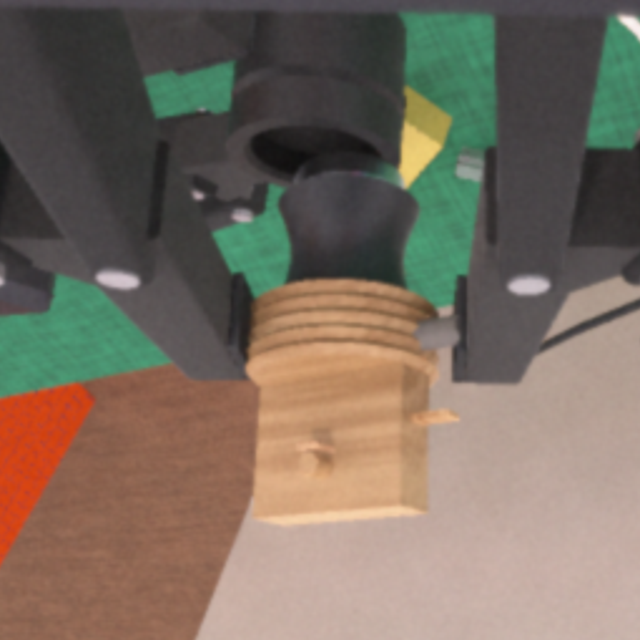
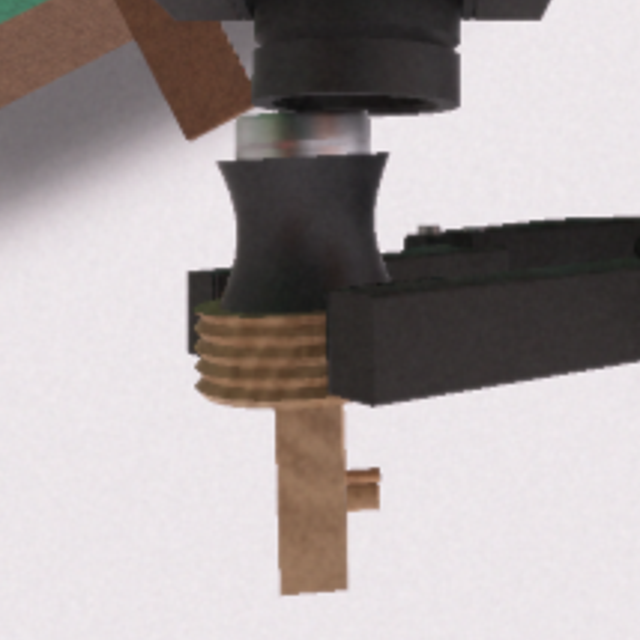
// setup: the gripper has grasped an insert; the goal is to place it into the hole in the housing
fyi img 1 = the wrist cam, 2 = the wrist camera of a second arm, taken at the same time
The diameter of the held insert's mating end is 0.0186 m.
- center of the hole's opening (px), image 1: (314, 158)
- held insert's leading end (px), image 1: (350, 178)
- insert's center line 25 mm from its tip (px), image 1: (345, 316)
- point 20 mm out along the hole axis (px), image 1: (306, 274)
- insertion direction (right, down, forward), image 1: [0.04, -0.97, 0.23]
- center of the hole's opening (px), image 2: (356, 105)
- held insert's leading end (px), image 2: (302, 113)
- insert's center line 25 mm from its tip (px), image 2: (308, 299)
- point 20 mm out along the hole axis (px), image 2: (352, 255)
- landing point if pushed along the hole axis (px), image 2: (302, 106)
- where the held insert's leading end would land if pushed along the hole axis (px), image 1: (350, 173)
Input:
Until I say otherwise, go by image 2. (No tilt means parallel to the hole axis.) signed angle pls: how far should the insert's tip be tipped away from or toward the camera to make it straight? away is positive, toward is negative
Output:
+4.1°
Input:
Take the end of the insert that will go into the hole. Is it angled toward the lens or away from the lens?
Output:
Toward the lens
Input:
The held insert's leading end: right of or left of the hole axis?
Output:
left
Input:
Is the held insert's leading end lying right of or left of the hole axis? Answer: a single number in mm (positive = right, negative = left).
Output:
-7.3
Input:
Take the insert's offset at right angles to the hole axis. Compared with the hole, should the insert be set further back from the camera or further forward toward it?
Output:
Further forward
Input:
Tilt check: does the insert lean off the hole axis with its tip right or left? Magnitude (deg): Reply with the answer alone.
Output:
left, 3.8°
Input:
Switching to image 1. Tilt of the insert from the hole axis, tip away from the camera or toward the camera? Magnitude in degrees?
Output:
away, 5.4°
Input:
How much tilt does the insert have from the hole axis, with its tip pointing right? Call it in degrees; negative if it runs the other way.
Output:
-1.1
